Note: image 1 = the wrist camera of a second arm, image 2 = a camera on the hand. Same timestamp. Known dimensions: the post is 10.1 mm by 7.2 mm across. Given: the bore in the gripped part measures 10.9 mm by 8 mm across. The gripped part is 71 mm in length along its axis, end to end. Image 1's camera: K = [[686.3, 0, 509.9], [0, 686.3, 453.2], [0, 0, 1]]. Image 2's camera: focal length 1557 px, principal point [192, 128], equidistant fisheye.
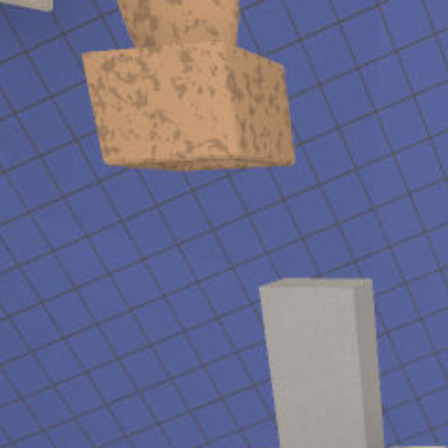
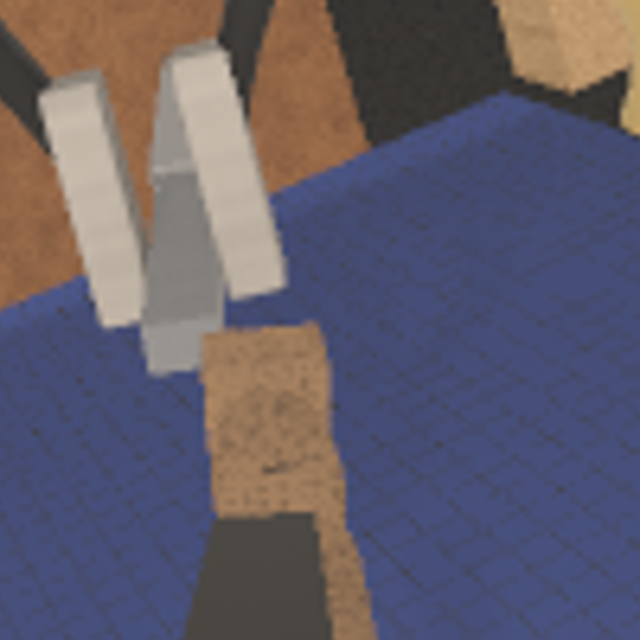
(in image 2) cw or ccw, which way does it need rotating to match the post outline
ccw
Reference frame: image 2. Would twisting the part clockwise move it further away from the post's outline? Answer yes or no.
Yes
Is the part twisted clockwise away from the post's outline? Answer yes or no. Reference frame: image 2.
Yes
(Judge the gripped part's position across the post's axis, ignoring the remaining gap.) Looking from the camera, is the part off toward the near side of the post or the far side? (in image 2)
Near side
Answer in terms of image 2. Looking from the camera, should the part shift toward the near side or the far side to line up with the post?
Far side
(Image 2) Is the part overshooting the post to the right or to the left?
right
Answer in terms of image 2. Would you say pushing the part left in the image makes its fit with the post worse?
No
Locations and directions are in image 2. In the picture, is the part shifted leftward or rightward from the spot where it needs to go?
It's shifted rightward.
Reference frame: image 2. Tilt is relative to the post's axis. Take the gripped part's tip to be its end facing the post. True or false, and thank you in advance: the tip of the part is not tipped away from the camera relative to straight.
True
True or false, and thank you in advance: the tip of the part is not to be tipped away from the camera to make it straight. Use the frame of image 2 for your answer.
False
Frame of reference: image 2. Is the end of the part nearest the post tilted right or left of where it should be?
left
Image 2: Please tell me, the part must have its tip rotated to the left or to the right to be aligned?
To the right.
